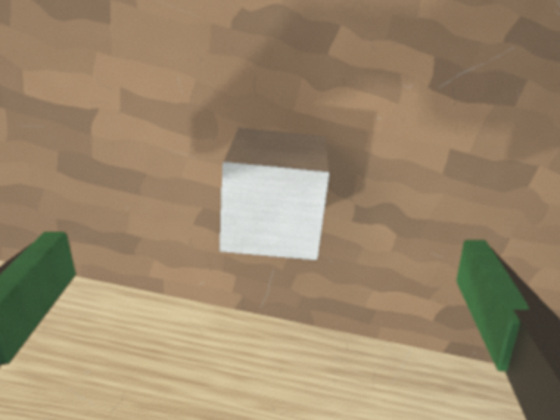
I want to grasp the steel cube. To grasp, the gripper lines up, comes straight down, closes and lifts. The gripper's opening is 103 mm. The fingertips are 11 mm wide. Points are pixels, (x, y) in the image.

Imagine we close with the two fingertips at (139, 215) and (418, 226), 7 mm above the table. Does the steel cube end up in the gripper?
Yes.
